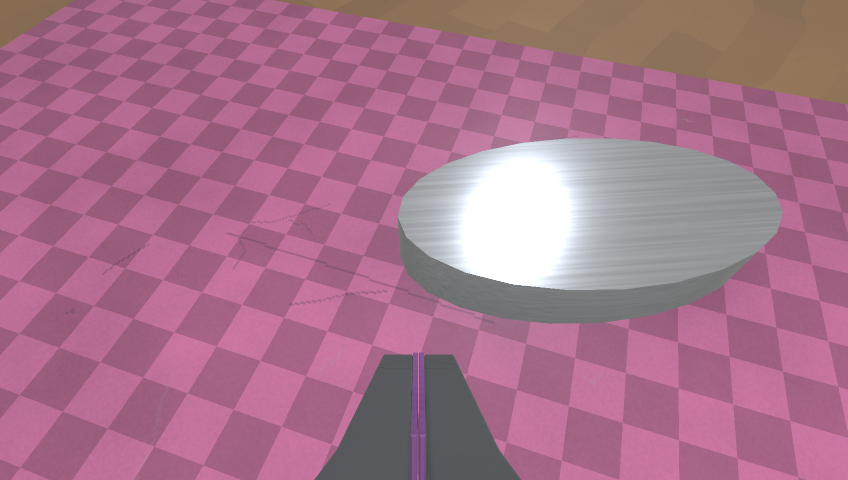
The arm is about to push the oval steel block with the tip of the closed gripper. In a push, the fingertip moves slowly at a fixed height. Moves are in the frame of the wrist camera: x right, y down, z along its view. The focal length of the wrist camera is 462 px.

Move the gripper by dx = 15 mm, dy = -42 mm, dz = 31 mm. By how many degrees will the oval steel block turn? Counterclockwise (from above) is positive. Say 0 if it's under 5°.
-30

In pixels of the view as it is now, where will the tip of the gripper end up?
(474, 202)

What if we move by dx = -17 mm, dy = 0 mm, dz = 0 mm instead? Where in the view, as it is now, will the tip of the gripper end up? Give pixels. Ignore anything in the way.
(335, 391)
